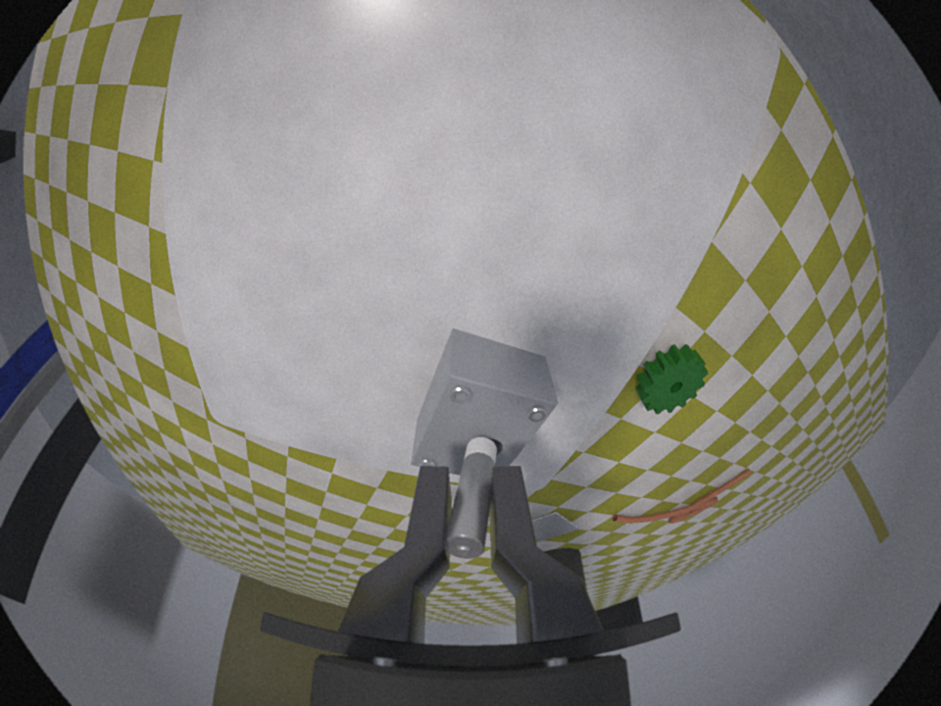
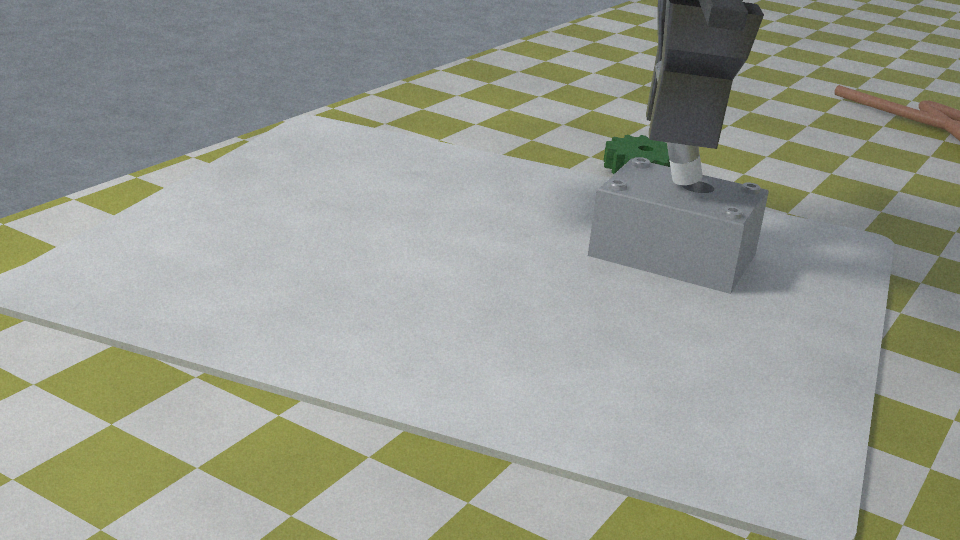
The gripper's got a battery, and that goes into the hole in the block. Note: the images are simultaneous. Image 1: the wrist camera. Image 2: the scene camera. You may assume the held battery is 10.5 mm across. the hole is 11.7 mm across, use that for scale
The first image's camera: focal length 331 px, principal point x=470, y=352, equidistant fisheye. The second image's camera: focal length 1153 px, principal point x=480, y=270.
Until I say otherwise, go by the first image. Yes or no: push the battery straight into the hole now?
No. Tilt the battery's back end 7° right and 17° farther from the camera, pivoting on its tip. Move the battery 0.20 cm right and 0.45 cm farther from the camera. Then slide it straight in.
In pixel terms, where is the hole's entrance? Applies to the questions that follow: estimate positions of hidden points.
x=487, y=448
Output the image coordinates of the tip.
x=481, y=448
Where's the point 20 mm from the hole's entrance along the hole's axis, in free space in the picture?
x=489, y=495
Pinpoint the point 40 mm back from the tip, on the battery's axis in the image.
x=465, y=536
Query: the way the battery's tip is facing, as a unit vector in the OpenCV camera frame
[0.13, -0.34, 0.93]
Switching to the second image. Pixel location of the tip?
x=687, y=178
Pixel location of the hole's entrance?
x=697, y=186
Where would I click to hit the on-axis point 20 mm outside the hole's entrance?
x=707, y=133
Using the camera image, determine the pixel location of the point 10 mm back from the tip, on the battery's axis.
x=683, y=153
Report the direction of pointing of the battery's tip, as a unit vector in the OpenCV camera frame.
[0.22, 0.83, 0.52]
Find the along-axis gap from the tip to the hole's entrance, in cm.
0.35 cm
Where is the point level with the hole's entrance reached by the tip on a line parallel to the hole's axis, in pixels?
x=686, y=187
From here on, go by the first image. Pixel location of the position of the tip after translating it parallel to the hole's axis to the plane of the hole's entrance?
x=481, y=440
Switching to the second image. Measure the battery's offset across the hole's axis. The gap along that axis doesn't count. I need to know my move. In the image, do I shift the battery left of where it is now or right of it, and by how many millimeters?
Right of it, 4.0 mm
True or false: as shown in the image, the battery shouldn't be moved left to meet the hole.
True
